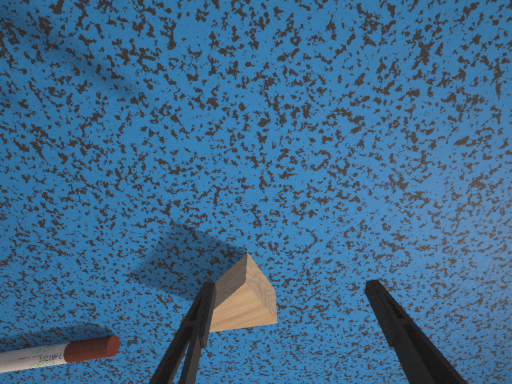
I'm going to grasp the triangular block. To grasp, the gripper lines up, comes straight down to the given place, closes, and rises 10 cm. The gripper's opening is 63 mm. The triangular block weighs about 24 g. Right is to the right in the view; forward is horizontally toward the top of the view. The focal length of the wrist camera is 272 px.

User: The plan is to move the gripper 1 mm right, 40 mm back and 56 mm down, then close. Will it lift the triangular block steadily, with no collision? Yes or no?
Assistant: No

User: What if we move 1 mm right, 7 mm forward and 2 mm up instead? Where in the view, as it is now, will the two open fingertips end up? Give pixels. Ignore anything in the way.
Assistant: (217, 278) and (373, 276)

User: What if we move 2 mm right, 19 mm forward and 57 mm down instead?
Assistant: (231, 191) and (339, 188)

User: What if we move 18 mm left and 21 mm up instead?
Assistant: (157, 329) and (334, 328)

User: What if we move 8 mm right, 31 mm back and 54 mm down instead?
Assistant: (243, 262) and (340, 261)

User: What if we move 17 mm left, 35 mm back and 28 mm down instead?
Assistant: (197, 296) and (307, 295)

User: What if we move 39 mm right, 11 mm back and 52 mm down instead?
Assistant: (293, 239) and (396, 238)

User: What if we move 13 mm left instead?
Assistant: (186, 287) and (334, 285)

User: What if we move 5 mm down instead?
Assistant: (217, 279) and (361, 277)
